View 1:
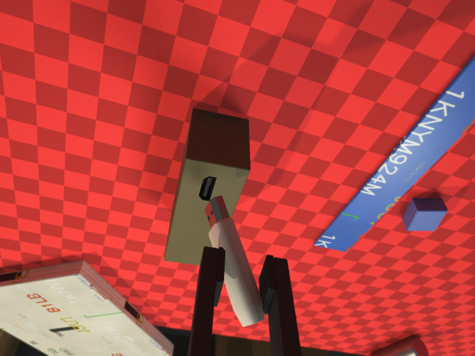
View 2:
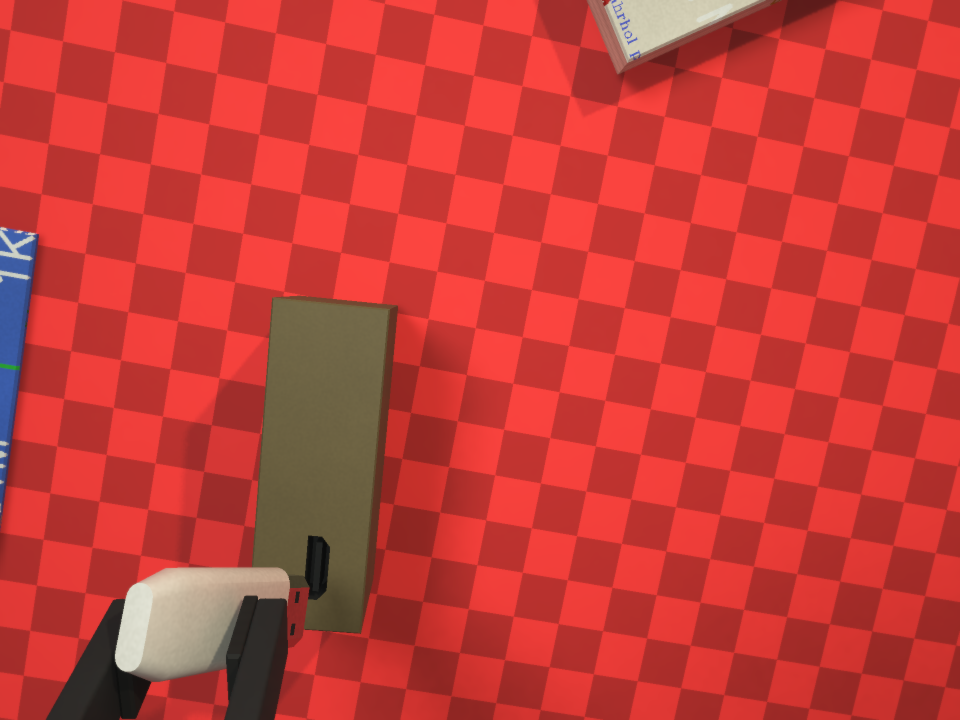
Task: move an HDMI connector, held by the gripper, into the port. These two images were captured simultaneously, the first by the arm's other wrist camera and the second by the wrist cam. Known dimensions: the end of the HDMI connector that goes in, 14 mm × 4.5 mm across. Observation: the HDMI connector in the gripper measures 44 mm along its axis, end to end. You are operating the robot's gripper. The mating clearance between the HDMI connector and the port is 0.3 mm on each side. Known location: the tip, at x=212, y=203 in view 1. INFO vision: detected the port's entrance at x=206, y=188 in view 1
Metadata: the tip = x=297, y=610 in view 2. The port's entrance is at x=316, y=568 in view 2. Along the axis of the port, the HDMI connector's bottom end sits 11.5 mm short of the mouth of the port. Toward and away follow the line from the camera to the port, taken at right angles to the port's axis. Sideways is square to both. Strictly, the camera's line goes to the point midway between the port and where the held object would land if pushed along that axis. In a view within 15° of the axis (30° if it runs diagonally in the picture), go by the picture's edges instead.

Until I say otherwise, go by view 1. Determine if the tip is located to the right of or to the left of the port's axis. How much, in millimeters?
right, 2.5 mm

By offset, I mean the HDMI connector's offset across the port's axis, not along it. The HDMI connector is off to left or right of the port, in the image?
Right
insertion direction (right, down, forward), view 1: [0.00, -0.71, 0.70]
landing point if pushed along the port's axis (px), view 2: x=307, y=588
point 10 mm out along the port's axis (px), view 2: x=309, y=586
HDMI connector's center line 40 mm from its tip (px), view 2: x=155, y=624
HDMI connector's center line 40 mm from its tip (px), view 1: x=249, y=310

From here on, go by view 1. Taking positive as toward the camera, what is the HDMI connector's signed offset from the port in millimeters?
+4.5 mm

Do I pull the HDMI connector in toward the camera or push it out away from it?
Push it out away from the camera, 4.5 mm.

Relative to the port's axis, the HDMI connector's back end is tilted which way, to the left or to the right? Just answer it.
right

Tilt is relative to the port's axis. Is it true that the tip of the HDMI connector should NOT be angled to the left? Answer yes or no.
yes
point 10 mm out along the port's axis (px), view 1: x=205, y=207

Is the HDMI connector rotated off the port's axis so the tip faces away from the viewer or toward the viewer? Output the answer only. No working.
toward

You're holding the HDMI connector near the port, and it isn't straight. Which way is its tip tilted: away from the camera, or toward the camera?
toward
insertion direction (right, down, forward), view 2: [-0.05, -0.10, 0.99]
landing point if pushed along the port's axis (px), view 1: x=213, y=181

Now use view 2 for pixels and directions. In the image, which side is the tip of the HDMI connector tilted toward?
Right

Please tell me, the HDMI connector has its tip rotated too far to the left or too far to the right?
Too far to the right.
